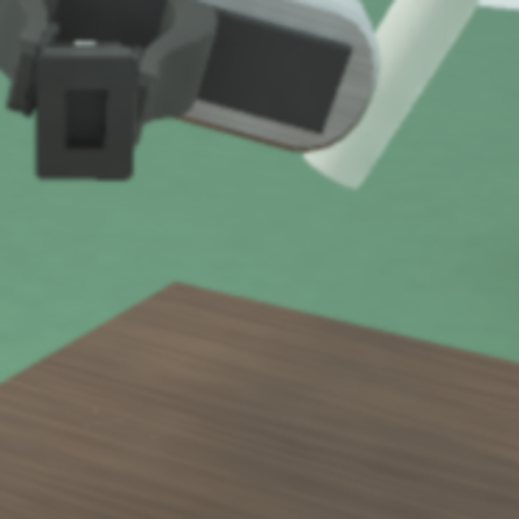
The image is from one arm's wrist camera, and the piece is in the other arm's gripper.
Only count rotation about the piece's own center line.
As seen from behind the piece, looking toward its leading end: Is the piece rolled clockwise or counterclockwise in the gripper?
clockwise
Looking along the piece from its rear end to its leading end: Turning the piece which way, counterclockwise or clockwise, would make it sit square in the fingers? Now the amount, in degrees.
counterclockwise, 13 degrees
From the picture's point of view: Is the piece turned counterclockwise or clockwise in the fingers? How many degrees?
counterclockwise, 13 degrees
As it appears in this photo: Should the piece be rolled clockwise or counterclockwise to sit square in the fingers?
clockwise
